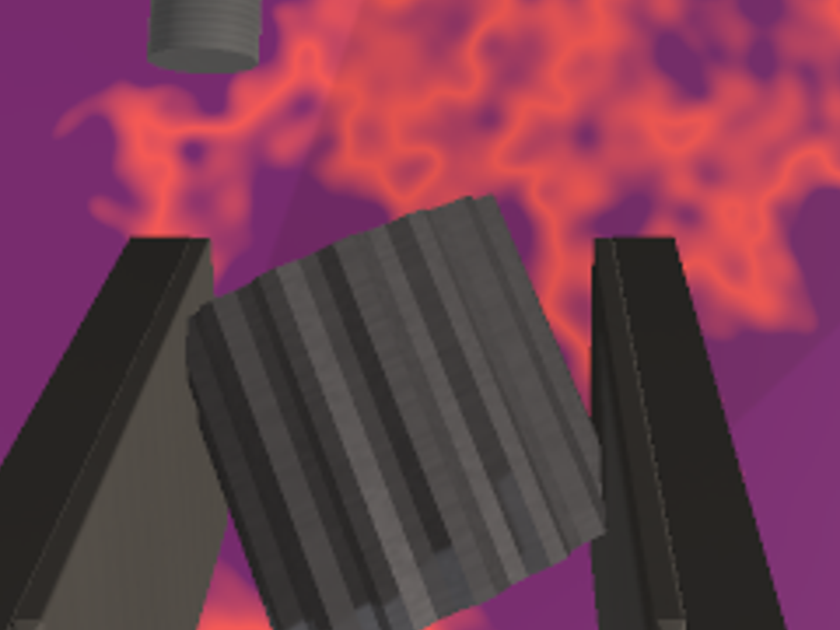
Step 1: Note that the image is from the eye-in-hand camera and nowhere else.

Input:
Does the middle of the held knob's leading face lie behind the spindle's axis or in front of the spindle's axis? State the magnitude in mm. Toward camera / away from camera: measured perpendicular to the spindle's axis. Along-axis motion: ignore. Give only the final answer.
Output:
0.4 mm behind

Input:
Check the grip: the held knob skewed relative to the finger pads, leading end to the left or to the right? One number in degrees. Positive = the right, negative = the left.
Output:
-23

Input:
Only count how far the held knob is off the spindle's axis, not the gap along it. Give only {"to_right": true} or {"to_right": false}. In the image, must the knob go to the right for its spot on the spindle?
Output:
{"to_right": false}

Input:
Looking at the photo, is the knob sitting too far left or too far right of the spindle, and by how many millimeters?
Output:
Too far right, 9.6 mm

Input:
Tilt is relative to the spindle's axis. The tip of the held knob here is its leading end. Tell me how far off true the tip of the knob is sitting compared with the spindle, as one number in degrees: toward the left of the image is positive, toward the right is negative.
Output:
23°

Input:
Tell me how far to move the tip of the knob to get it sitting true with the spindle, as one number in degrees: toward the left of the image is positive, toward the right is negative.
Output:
-23°

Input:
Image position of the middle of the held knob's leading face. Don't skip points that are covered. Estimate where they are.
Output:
(334, 266)

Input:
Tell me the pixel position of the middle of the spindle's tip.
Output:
(202, 61)

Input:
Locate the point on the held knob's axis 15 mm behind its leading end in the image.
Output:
(418, 479)

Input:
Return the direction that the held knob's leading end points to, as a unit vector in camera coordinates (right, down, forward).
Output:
[-0.40, -0.89, 0.24]

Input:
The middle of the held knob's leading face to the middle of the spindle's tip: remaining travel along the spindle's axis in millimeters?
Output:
13.8 mm

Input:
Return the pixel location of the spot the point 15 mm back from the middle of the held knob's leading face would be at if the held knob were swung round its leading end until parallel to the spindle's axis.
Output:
(326, 500)

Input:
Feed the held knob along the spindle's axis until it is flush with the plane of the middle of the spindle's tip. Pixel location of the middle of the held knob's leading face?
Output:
(340, 67)
